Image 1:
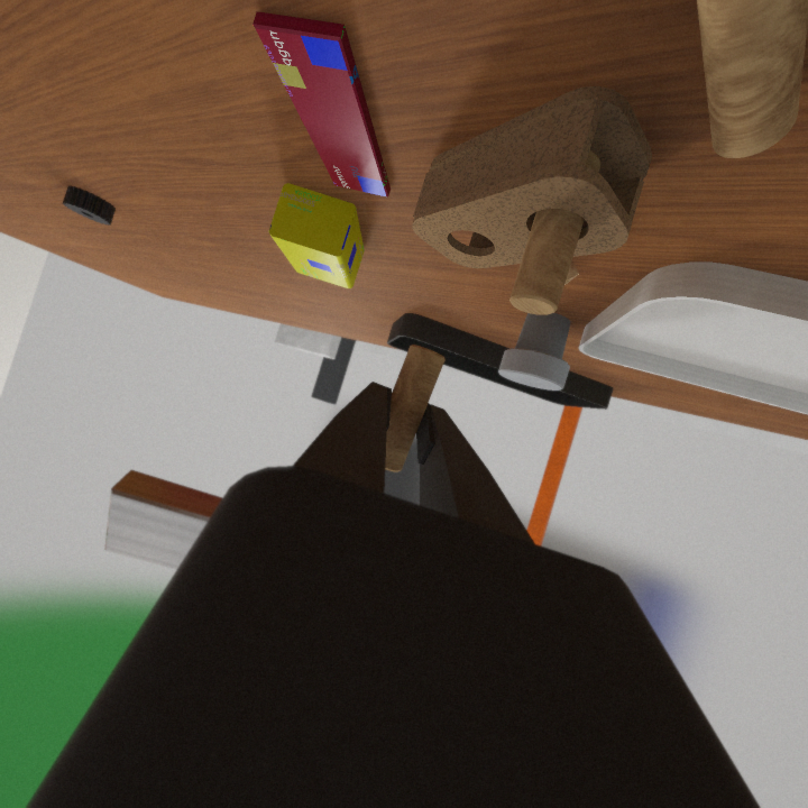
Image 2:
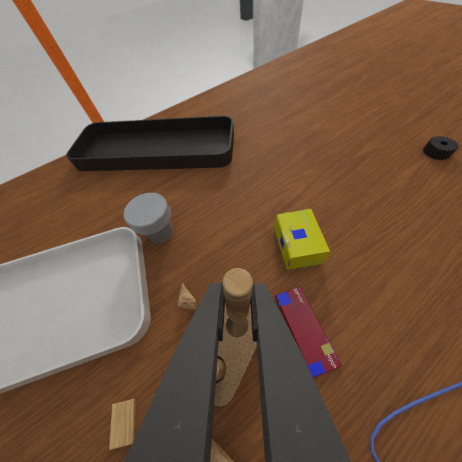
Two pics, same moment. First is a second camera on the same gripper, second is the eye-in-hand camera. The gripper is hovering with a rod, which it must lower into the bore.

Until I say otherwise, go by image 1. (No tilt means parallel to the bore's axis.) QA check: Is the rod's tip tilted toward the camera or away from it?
The tip is tilted 3° toward the camera.

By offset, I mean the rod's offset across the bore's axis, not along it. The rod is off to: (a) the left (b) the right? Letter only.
a

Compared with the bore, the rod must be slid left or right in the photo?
Right

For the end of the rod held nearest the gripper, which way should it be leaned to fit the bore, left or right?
right

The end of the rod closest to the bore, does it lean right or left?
It leans right.

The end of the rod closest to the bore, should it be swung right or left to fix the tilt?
It should be swung left.
